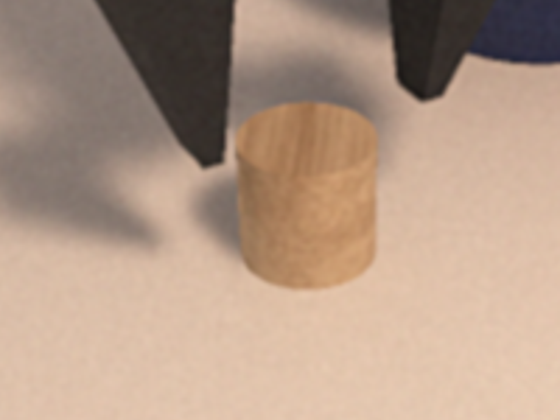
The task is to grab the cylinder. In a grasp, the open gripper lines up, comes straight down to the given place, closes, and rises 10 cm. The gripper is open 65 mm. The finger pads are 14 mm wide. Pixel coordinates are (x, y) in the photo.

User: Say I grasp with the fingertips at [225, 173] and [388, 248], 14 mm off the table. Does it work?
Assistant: Yes.
